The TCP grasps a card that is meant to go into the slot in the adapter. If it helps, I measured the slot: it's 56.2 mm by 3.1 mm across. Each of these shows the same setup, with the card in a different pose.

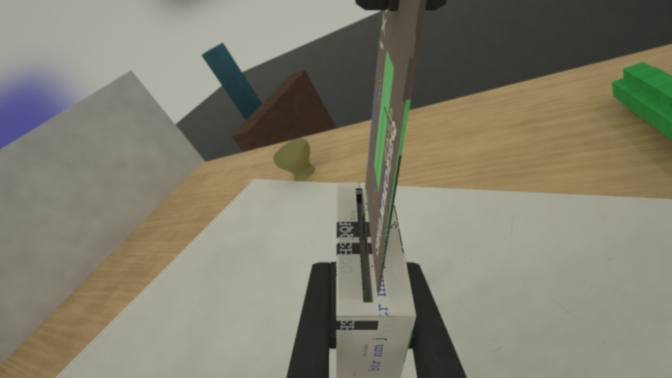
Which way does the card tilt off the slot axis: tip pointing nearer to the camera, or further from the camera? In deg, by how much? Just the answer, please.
nearer, 2.4°
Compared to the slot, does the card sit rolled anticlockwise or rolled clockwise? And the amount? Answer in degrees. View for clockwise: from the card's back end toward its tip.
0.0°
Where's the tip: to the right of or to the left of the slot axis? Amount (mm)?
right, 2.9 mm
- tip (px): (371, 231)
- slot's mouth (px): (362, 235)
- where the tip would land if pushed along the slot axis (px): (370, 236)

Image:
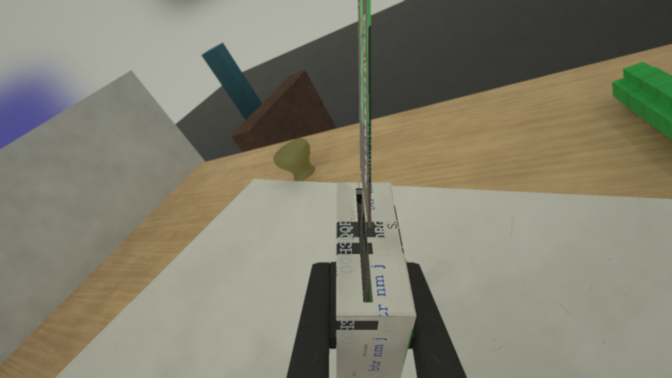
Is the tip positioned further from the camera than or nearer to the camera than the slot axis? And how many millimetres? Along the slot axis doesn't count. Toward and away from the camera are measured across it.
further, 0.6 mm
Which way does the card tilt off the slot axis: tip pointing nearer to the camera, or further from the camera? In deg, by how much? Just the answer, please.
nearer, 19.8°
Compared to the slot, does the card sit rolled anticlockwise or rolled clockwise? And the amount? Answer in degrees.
clockwise, 1.1°
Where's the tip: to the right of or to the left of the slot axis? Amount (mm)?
left, 0.4 mm
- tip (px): (364, 193)
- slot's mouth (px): (362, 235)
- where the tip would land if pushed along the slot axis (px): (361, 234)

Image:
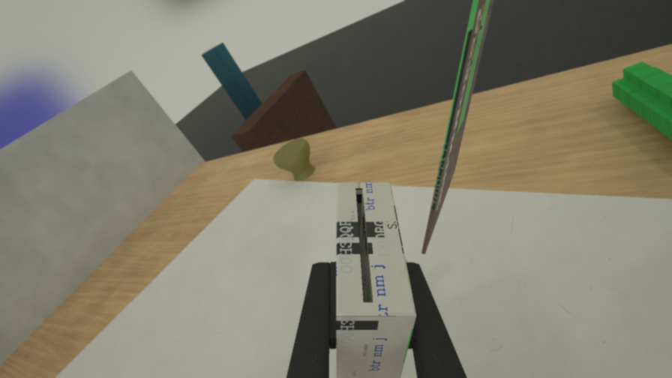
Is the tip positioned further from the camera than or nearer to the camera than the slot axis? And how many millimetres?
nearer, 6.3 mm
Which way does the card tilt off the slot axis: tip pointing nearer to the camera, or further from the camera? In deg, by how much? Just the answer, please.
nearer, 11.7°
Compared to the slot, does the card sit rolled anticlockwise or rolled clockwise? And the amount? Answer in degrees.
clockwise, 24.0°
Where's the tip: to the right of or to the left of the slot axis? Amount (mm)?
right, 23.6 mm
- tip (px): (441, 204)
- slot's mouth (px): (362, 235)
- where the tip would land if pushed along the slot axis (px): (427, 260)

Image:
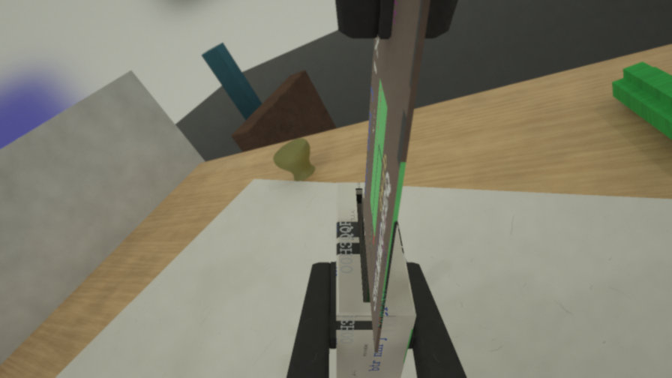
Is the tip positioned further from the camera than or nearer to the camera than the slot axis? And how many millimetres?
nearer, 17.7 mm
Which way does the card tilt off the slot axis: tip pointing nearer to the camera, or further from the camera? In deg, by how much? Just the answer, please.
0.0°
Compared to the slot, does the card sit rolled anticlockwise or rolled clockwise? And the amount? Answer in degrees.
0.0°
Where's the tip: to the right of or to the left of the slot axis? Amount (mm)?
right, 3.1 mm
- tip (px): (369, 271)
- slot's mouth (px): (362, 235)
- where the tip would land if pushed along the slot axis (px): (368, 275)

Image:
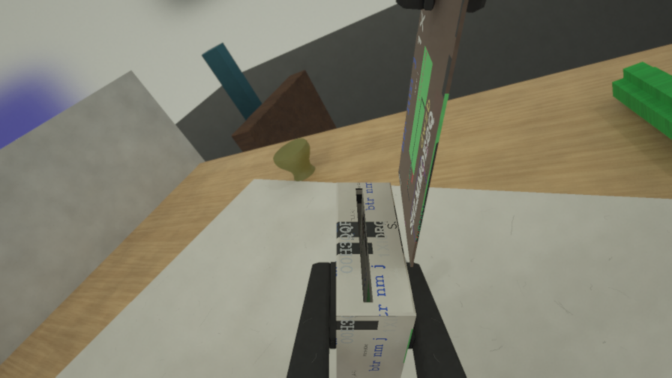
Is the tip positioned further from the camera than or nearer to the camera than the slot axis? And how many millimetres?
further, 15.3 mm
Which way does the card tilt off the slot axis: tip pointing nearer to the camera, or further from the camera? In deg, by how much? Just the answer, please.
0.0°
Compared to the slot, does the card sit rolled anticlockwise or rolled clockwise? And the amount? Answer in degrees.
clockwise, 3.5°
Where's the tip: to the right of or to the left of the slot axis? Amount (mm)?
right, 14.5 mm
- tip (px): (404, 212)
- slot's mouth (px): (362, 235)
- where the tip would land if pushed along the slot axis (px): (404, 213)

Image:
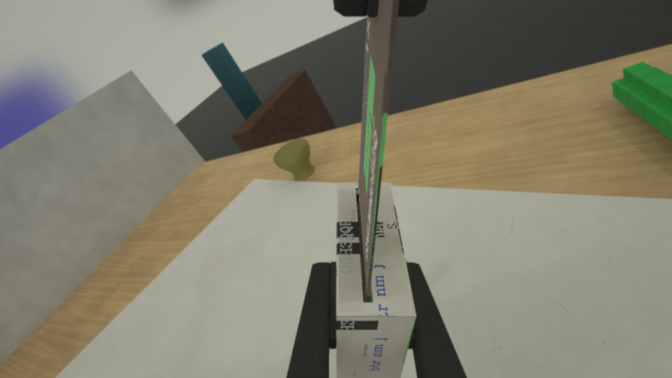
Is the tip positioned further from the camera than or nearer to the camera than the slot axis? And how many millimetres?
0.0 mm
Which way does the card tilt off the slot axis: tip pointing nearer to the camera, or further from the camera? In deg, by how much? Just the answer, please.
0.0°
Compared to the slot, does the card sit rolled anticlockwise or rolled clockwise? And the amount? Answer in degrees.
0.0°
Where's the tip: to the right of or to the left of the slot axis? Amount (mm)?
0.0 mm
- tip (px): (363, 232)
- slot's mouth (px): (362, 235)
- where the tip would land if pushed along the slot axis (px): (362, 235)

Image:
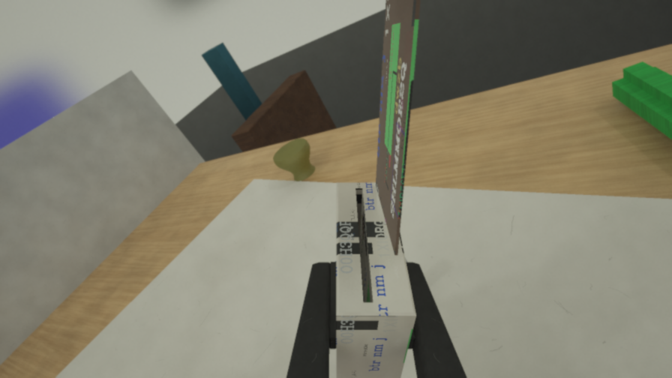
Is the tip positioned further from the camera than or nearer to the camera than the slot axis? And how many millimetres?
further, 3.4 mm
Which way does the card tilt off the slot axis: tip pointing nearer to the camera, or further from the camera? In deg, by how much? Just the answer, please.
nearer, 16.0°
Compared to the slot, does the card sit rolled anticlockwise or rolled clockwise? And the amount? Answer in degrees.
0.0°
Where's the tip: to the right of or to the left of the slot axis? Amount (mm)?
right, 7.0 mm
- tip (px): (384, 213)
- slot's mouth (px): (362, 235)
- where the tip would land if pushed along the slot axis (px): (382, 231)

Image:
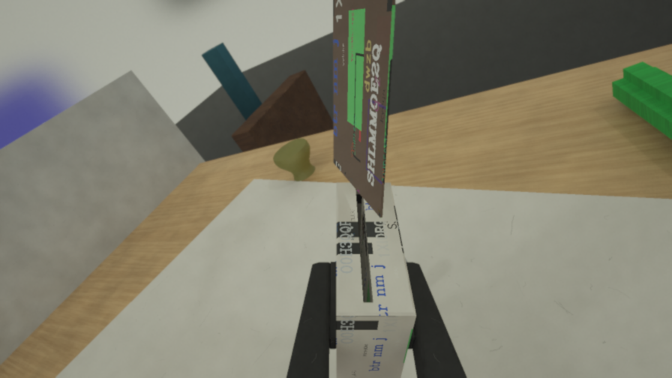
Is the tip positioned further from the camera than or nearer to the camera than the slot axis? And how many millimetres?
further, 17.7 mm
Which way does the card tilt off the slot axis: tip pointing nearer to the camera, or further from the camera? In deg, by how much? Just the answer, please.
nearer, 14.6°
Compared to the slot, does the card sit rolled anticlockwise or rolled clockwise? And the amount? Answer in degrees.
anticlockwise, 16.7°
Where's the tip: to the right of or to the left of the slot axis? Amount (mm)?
left, 4.4 mm
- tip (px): (353, 186)
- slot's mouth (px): (362, 235)
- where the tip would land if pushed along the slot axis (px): (353, 203)
